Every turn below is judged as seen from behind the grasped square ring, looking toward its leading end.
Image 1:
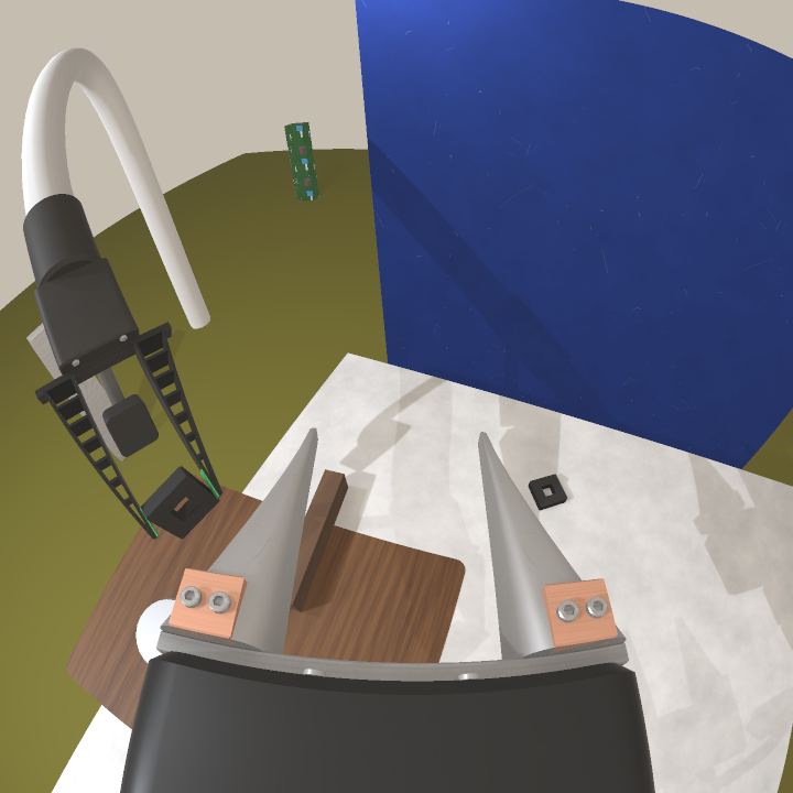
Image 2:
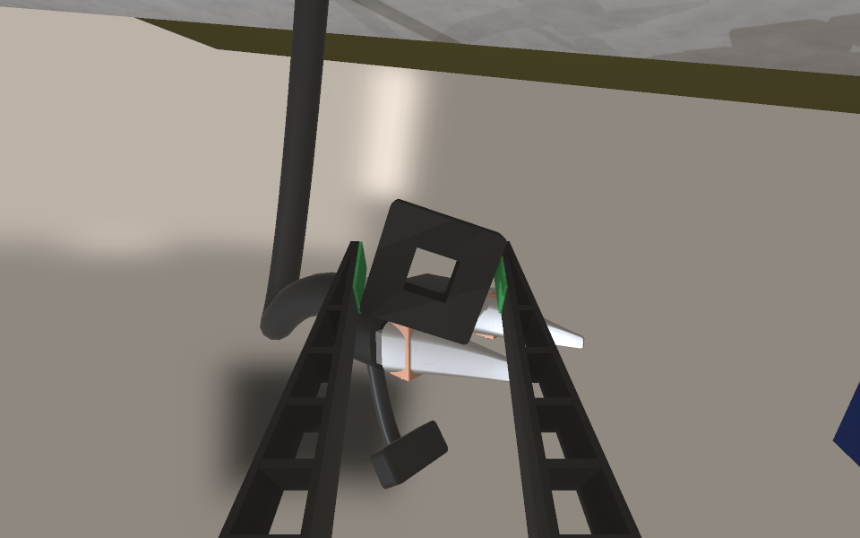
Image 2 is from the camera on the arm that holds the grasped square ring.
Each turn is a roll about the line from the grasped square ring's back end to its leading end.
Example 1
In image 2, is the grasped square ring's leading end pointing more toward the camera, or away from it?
away
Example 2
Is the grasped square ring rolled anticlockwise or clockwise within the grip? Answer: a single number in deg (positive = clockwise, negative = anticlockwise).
18
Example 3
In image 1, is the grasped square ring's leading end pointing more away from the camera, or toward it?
toward
